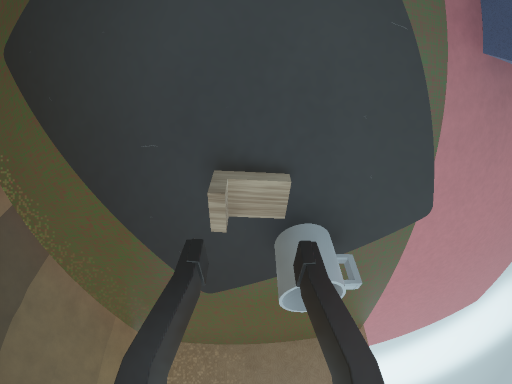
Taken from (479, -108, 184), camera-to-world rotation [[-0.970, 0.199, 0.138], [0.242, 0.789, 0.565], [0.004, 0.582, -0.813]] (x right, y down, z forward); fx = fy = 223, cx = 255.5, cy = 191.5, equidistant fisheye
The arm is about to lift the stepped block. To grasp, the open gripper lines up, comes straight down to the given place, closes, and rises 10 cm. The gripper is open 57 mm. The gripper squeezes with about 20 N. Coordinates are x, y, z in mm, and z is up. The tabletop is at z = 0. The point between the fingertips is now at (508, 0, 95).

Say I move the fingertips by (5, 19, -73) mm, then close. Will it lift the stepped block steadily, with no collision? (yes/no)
no

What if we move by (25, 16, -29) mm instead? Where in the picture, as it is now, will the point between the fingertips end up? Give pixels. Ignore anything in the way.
(226, 241)

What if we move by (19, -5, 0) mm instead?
(220, 253)

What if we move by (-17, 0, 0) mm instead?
(278, 249)

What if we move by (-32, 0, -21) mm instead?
(297, 221)

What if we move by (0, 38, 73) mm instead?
(266, 380)

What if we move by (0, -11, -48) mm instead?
(248, 195)

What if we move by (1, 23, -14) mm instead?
(257, 258)

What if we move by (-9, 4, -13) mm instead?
(266, 240)
